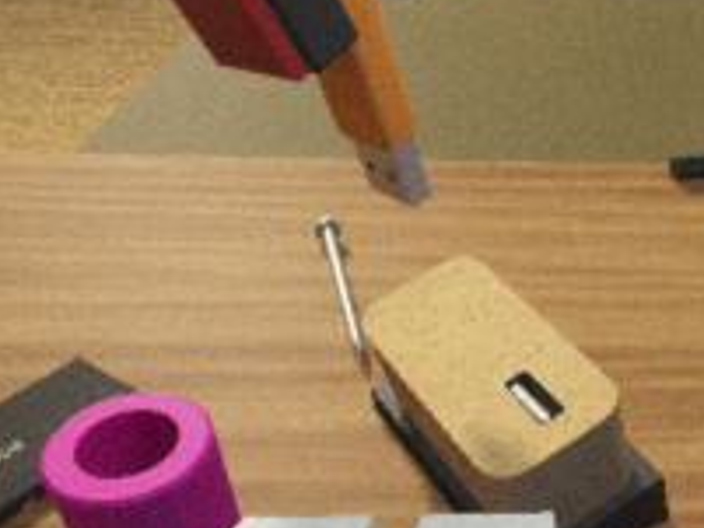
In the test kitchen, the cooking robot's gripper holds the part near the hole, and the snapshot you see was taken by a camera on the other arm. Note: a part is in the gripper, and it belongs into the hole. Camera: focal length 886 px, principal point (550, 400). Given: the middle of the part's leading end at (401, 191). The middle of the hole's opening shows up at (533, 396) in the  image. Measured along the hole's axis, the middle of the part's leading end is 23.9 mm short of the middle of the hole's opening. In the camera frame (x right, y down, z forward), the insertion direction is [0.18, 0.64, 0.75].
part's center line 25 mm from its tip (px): (351, 57)
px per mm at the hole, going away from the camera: 4.4
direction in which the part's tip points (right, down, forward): [0.18, 0.64, 0.75]
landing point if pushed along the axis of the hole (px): (438, 292)
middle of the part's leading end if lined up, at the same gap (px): (502, 293)
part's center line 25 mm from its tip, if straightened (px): (351, 57)
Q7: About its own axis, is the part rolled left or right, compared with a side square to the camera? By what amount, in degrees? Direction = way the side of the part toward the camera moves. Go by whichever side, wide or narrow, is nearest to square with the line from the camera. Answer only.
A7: right, 29.4°
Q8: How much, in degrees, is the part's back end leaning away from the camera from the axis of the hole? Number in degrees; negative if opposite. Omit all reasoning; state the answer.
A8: 0.0
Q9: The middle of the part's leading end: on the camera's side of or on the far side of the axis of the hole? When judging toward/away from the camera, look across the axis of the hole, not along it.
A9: far side
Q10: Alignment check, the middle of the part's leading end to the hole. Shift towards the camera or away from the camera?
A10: towards
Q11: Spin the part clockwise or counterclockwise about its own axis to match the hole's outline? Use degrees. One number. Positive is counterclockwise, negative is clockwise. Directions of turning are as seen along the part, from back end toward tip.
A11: -13.2
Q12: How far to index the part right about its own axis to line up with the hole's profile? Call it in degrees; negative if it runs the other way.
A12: -13.2
